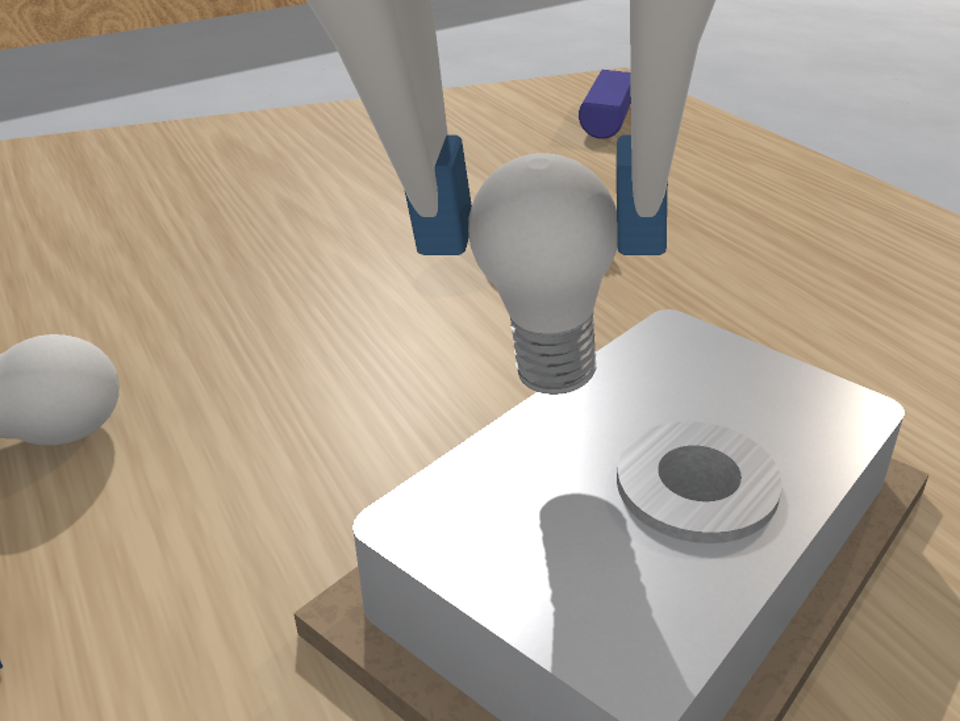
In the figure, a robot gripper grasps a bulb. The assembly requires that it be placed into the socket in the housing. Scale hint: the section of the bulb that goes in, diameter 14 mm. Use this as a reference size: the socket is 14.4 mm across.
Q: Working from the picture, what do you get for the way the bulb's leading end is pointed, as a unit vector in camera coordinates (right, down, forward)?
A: [0.00, 0.77, 0.64]
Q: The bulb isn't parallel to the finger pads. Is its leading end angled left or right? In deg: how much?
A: 0 deg
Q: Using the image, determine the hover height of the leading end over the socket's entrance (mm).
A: 12.3 mm
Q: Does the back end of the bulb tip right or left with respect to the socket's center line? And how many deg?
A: left, 4 deg
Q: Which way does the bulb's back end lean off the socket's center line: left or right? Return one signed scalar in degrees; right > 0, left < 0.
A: -4
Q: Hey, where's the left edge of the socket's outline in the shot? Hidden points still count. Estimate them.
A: (657, 468)
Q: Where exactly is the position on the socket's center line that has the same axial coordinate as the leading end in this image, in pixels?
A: (708, 415)
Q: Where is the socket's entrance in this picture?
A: (699, 472)
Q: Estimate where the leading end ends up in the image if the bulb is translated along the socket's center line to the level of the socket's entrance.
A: (555, 425)
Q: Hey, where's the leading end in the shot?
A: (556, 368)
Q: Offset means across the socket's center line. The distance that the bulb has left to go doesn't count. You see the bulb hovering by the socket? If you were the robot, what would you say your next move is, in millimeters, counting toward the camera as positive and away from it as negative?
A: +9.4 mm
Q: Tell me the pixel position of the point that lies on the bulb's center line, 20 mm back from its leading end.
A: (548, 275)
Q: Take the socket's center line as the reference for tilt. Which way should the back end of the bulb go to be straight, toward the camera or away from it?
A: Away from the camera, by 9°.
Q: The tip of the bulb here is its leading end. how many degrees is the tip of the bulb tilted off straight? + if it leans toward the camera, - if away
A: -9°
